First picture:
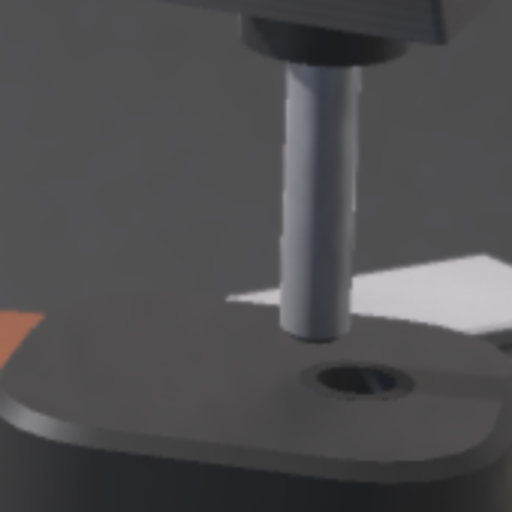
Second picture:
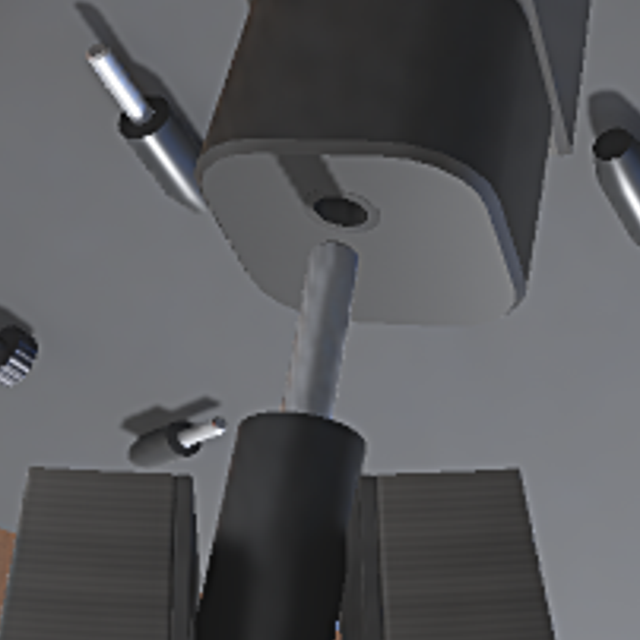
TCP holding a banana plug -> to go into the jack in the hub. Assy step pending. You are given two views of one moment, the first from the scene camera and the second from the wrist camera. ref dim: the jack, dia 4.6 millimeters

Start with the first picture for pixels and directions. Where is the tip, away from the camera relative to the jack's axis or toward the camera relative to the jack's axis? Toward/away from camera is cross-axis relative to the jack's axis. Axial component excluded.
away
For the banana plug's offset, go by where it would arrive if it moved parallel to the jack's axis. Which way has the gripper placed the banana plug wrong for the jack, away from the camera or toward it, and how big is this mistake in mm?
Away from the camera, 1 mm.
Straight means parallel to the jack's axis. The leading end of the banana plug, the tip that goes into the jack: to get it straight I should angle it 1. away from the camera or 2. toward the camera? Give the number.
2
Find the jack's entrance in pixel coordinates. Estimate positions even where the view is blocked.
(356, 380)
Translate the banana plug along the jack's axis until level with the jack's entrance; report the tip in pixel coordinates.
(313, 372)
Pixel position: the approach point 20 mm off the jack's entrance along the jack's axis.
(366, 41)
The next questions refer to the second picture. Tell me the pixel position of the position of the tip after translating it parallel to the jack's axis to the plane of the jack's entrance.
(341, 227)
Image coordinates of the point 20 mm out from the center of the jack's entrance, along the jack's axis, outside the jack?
(283, 423)
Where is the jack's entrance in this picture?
(341, 211)
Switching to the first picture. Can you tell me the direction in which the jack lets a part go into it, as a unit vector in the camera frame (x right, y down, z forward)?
[0.00, 0.99, 0.14]
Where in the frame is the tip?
(314, 333)
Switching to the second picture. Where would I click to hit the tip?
(335, 250)
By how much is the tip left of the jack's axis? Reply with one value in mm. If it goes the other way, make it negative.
0
